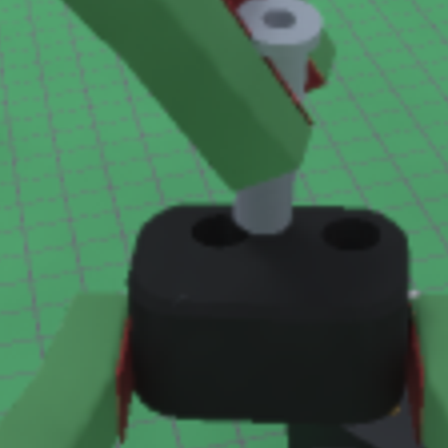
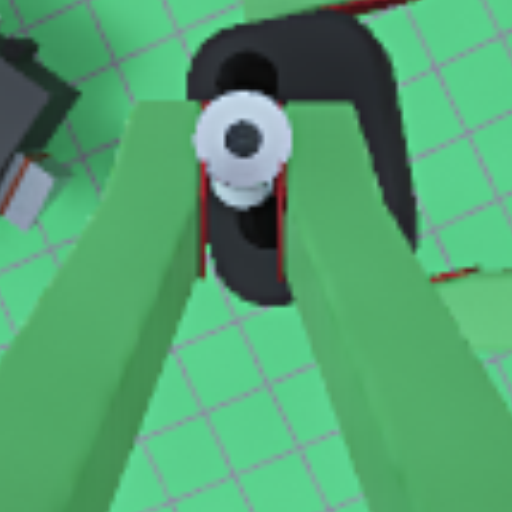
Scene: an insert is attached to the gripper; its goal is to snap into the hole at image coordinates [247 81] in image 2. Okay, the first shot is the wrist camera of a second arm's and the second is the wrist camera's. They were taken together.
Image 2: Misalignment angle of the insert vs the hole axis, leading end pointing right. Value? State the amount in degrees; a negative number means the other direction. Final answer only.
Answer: -9
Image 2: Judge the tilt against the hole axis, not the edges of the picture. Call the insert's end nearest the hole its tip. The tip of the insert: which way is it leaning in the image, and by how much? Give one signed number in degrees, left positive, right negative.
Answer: 9°
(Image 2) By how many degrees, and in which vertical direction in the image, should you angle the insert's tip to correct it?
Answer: 6° up
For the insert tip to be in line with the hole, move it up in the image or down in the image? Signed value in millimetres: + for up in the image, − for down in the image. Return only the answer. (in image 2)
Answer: 12.3
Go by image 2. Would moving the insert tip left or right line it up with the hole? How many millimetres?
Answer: 0.3 mm right
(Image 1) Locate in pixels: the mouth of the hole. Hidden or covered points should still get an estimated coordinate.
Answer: [351, 234]
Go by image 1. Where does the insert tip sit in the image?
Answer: [262, 214]
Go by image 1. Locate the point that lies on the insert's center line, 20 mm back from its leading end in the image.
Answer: [272, 98]
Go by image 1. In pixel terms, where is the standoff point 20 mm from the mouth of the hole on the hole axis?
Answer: [355, 102]
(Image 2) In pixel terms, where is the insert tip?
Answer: [242, 177]
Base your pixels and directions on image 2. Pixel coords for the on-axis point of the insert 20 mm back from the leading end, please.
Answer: [243, 155]
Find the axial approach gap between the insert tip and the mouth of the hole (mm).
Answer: 1.3
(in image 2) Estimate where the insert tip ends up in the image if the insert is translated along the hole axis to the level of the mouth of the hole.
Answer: [244, 177]
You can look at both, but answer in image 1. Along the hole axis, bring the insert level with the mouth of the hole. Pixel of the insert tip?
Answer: [262, 223]
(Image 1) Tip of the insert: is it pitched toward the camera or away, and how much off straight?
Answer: Away, 10°
